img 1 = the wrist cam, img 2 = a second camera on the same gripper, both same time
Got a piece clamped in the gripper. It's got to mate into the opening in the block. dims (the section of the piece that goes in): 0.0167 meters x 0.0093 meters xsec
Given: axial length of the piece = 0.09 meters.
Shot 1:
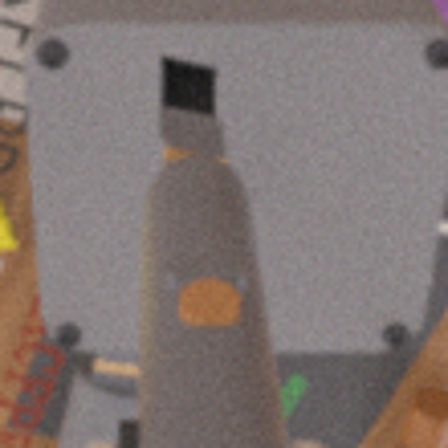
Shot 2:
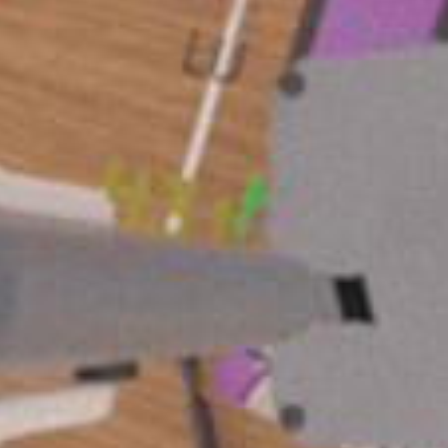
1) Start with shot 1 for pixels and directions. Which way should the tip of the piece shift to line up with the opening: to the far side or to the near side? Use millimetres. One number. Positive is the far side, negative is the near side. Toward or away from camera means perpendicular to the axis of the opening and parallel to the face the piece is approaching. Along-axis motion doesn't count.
0.0
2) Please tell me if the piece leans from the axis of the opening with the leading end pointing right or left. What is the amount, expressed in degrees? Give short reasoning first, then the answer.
Leading end at (191, 141)
50 mm back along its center line: (206, 377)
If it were straight, that would be at (206, 377)
The difference has a component of 0.0 px right
At about 8.67 px/mm, that's 0.0 / 8.67 = 0.0 mm
Its tail end leans asin(0.0 / 50) = 0° that way
Final answer: 0°
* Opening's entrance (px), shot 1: (188, 97)
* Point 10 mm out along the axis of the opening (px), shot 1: (190, 127)
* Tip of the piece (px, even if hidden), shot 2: (306, 299)
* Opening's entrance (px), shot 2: (335, 299)
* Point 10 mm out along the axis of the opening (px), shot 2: (315, 299)
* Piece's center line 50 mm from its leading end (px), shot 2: (156, 297)
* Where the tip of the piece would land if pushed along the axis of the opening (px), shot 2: (335, 299)
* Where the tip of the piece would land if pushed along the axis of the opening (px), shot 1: (188, 97)
